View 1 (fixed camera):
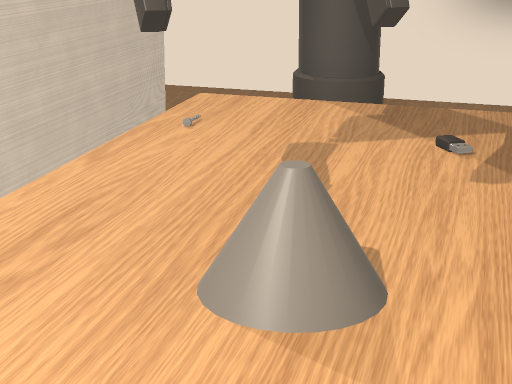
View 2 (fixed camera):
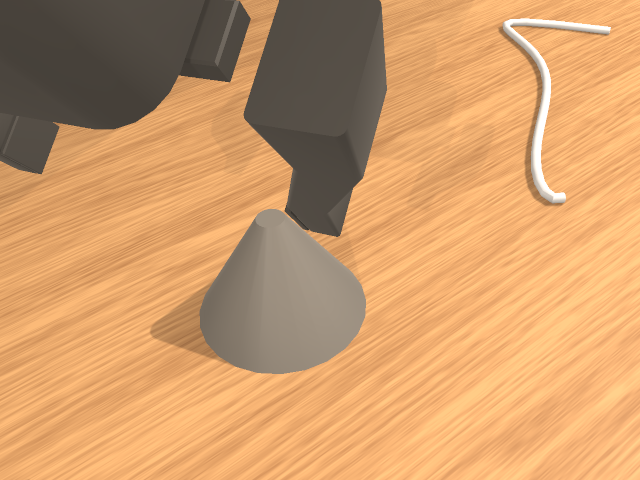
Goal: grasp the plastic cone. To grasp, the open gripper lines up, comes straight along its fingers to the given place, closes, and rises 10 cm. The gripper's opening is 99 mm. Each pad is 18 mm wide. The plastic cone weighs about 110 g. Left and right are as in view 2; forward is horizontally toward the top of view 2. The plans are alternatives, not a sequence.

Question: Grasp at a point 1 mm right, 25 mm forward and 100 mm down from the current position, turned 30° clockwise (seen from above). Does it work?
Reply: No.

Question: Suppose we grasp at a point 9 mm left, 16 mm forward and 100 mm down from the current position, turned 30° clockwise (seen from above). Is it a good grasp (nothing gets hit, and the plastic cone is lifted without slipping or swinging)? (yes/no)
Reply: no

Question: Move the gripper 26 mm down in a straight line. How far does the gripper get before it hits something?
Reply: All the way

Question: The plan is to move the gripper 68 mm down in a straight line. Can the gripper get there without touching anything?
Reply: Yes

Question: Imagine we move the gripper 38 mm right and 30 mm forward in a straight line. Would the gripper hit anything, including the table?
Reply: No.
